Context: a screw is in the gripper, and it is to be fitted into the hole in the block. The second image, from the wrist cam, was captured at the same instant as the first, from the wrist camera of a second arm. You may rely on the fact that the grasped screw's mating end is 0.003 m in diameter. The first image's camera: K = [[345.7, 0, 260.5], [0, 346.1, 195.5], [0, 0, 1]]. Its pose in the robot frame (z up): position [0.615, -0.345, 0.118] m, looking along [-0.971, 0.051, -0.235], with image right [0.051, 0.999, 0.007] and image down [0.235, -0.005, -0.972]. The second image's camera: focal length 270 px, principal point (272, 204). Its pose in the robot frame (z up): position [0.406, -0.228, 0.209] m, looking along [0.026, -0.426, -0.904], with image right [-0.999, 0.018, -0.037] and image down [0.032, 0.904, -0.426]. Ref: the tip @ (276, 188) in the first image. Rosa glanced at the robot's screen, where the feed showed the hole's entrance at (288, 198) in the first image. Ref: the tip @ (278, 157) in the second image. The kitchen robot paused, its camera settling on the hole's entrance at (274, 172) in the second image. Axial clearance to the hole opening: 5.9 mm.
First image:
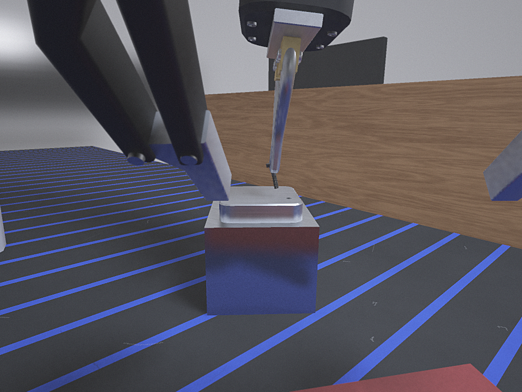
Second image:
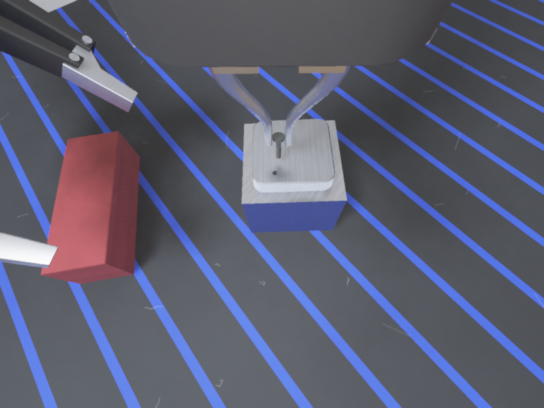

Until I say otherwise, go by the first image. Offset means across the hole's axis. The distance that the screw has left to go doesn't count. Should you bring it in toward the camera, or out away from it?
In toward the camera

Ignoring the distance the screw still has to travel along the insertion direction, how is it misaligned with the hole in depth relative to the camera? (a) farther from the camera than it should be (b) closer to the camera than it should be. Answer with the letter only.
a

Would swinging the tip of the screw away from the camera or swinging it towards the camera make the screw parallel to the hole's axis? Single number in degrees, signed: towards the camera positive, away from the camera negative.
0.0

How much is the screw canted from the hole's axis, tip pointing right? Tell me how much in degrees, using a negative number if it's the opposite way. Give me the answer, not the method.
11.8
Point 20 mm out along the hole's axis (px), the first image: (289, 166)
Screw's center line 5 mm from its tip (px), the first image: (275, 180)
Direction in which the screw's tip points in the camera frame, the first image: [0.20, 0.96, 0.22]
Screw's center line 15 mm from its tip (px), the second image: (278, 137)
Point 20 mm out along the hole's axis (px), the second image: (273, 153)
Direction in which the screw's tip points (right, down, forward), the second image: [0.02, 0.60, 0.80]
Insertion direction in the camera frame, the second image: [0.04, 0.43, 0.90]
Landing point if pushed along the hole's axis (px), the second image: (278, 162)
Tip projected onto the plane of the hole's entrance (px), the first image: (276, 197)
